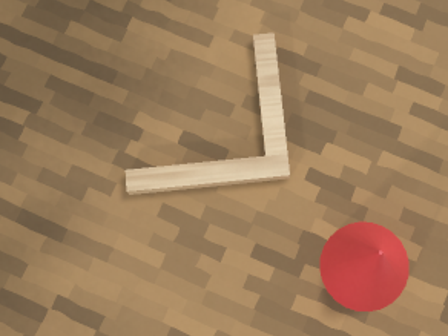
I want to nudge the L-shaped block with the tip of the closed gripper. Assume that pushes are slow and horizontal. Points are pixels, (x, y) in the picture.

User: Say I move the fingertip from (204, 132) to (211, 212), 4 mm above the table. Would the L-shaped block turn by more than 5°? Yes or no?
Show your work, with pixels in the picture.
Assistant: In the picture, it goes mostly down.
The center of mass is at (236, 138).
The push's line passes left of the center of mass.
Pushing down, left of the center of mass, turns it counterclockwise.
Answer: Yes
